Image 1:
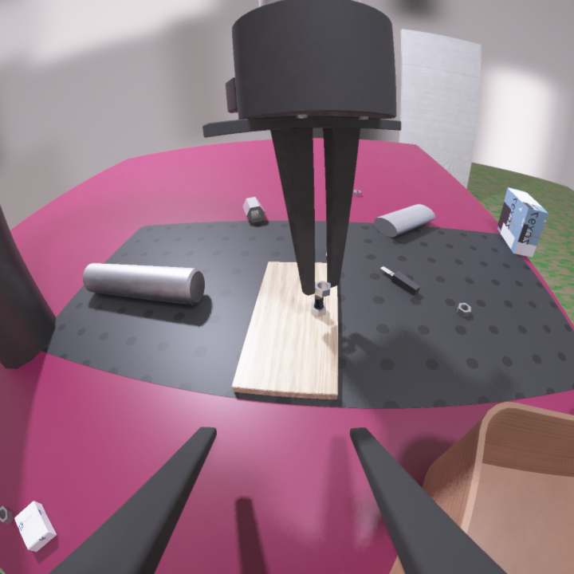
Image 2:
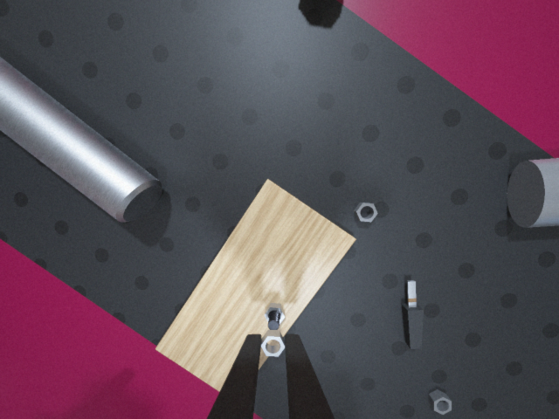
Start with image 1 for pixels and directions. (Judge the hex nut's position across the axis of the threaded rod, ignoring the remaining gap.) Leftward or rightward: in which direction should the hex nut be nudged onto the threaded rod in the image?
Leftward
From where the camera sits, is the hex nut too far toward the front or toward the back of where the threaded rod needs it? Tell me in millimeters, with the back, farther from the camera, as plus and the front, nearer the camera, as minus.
-2.5 mm
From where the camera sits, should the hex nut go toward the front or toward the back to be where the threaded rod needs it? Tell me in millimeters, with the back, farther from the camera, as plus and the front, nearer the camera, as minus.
+2.5 mm
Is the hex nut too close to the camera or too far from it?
Too close
